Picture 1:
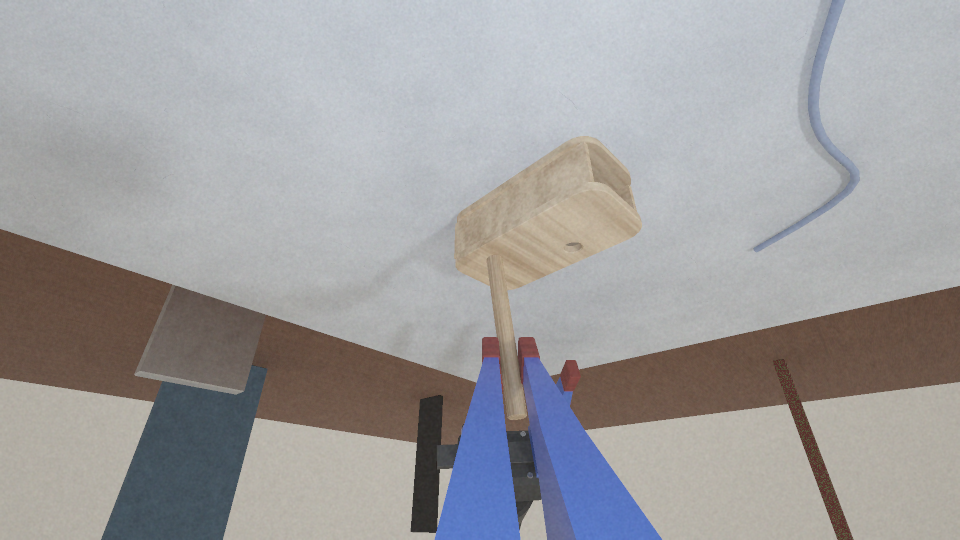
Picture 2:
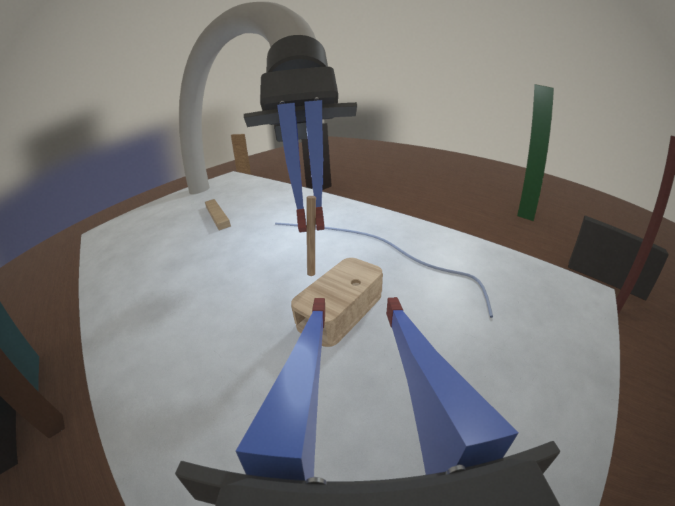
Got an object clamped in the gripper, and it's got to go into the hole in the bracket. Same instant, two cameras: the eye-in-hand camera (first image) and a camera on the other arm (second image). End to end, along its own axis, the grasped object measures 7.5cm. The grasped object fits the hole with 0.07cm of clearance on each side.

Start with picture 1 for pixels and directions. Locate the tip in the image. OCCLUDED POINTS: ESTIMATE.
[494, 258]

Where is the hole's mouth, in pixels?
[573, 248]

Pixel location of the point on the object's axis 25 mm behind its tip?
[500, 304]

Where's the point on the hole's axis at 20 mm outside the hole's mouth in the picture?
[577, 282]

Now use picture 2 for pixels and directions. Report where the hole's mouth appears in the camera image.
[355, 282]

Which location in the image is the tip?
[311, 274]

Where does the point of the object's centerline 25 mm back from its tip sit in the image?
[311, 250]

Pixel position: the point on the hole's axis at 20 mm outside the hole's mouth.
[355, 264]

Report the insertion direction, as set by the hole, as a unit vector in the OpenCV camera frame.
[0.06, 0.85, 0.52]

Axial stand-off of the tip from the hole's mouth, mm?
10.5 mm

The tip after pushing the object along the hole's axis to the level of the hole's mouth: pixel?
[312, 283]

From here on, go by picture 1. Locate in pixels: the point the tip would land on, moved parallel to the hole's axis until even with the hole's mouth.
[493, 240]

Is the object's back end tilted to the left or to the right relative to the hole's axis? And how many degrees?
6 deg right

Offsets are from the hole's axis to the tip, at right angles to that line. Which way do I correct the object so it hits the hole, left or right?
right

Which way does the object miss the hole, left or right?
left

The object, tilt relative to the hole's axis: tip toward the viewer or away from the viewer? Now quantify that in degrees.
1 deg away

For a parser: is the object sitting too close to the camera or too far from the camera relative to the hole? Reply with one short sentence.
It is too close to the camera.

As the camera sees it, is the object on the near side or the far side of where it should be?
the near side

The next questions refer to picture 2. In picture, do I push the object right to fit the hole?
Yes

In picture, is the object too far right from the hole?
No
